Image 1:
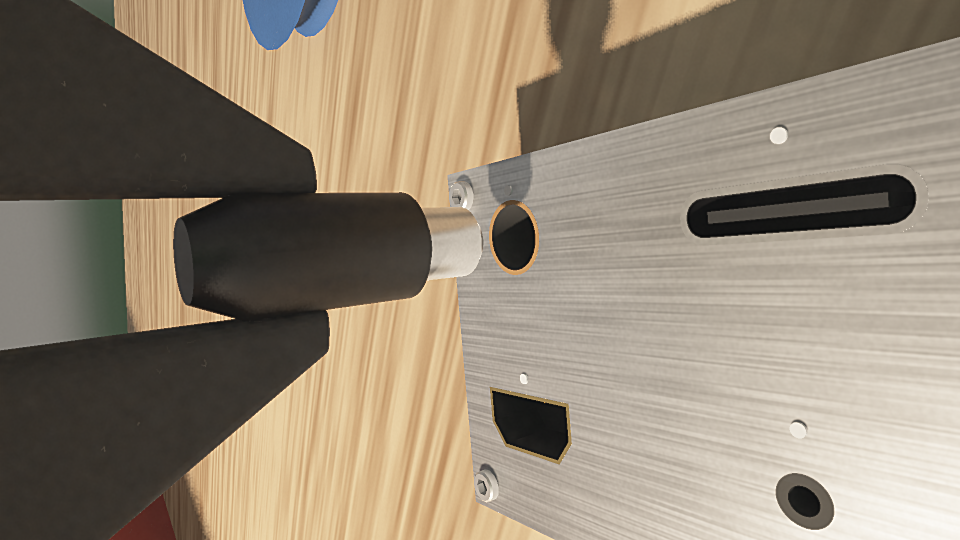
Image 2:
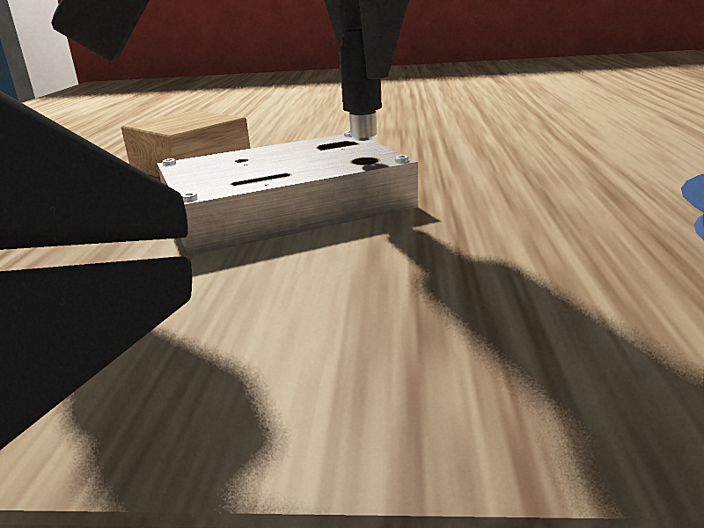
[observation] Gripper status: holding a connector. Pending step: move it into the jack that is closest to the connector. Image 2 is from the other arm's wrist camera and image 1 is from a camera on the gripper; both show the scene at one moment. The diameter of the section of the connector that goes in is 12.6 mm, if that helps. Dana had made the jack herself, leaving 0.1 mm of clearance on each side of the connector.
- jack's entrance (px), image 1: (512,237)
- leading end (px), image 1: (468,240)
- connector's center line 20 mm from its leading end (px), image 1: (369,248)
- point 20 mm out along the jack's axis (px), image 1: (426,244)
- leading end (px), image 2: (363,138)
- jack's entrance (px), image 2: (365,161)
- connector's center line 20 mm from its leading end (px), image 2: (361,94)
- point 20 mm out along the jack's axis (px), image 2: (363,119)
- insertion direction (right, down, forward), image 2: [0.06, 0.90, 0.43]
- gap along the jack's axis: 11 mm
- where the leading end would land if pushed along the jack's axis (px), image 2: (365,161)
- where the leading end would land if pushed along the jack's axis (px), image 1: (513,237)
